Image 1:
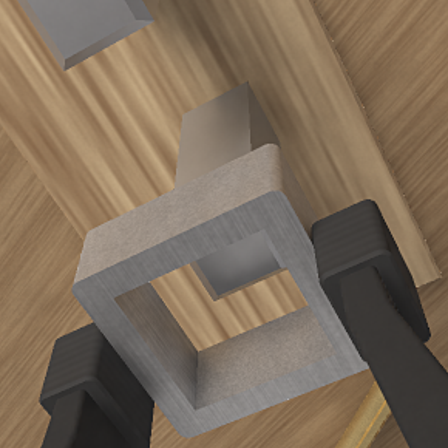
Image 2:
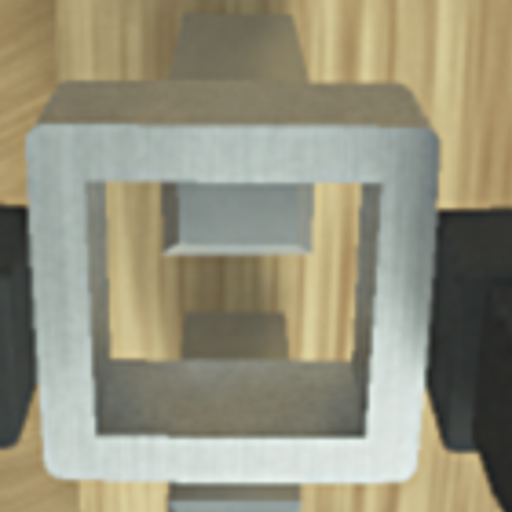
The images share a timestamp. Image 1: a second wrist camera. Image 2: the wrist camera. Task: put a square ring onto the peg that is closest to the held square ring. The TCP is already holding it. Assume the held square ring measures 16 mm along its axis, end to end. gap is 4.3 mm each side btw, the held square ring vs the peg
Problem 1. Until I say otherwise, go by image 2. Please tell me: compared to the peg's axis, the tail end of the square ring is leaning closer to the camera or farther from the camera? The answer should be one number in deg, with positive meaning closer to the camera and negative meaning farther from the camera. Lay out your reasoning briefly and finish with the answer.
Leading end at [232, 249]
10 mm back along its center line: [232, 289]
If it were straight, that would be at [232, 289]
The difference has a component of 0.2 px closer to the camera
At about 9.47 px/mm, that's 0.2 / 9.47 = 0.0 mm
Its tail end leans asin(0.0 / 10) = 0° that way
Final answer: 0
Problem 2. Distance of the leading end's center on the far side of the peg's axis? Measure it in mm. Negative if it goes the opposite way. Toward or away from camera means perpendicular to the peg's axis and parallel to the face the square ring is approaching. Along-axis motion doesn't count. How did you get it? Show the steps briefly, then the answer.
Image 2: leading end at [232, 249], peg at [238, 189]
Image 1: leading end at [227, 271], peg at [232, 255]
Let g be the gap along the axis, d the offset away from image 2's camera, and s the offset to the right in image 2
s ≈ -0.6 mm
In image 2 it looks 6.3 mm out along the axis: 0.33 g + 0.94 d + 0.01 s = 6.3
In image 1 it looks 2.7 mm out along the axis: 0.52 g - 0.76 d + 0.4 s = 2.7
Solving: g = 10.2 mm, d = 3.1 mm
Final answer: 3.1
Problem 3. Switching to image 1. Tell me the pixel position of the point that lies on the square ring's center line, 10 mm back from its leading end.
[227, 304]
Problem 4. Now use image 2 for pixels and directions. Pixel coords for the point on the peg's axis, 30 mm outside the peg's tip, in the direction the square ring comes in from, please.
[238, 303]
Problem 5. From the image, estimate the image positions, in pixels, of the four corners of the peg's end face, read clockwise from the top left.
[177, 131], [299, 132], [296, 244], [178, 244]
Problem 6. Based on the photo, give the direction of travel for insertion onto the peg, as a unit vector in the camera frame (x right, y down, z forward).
[0.01, -0.27, 0.96]
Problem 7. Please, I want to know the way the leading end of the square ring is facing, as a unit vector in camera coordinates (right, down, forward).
[0.01, -0.26, 0.96]
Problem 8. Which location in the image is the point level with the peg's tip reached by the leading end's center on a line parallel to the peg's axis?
[232, 215]
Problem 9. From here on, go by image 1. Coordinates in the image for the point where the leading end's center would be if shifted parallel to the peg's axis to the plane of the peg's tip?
[227, 241]
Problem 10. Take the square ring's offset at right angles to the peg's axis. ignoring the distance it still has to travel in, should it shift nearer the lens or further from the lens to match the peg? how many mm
further from the lens, 3.0 mm
